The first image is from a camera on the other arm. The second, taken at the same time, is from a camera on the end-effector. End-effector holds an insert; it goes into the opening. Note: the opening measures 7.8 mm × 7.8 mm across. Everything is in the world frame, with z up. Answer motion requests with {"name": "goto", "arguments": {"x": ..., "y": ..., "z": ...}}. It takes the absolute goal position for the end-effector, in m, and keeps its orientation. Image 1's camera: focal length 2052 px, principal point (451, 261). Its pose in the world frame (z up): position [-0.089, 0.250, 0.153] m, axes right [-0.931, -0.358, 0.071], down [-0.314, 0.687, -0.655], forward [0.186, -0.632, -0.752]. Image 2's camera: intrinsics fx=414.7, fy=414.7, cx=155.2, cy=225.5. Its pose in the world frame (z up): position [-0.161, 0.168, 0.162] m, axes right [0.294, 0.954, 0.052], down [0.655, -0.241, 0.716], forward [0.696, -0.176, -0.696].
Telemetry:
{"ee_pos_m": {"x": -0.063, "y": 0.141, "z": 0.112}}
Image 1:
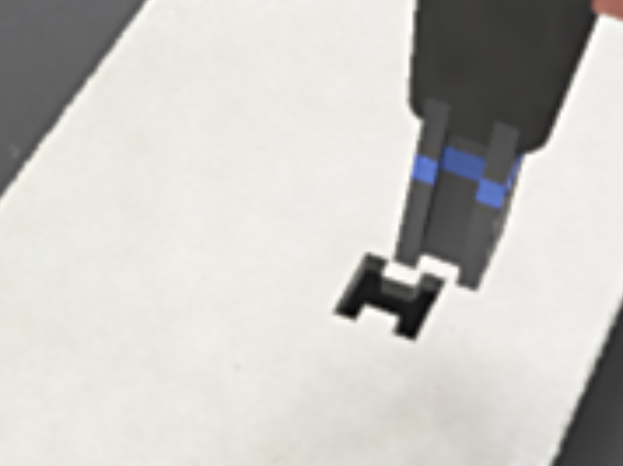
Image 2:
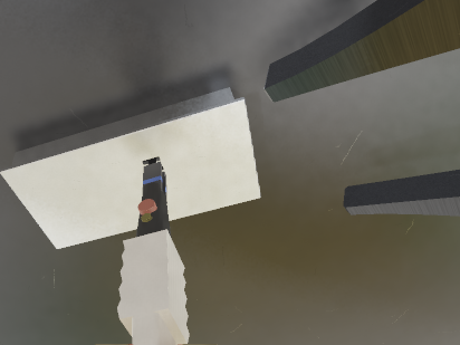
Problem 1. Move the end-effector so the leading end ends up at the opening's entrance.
{"name": "goto", "arguments": {"x": -0.058, "y": 0.139, "z": 0.101}}
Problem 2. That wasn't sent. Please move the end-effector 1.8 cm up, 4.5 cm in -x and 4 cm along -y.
{"name": "goto", "arguments": {"x": -0.108, "y": 0.101, "z": 0.130}}
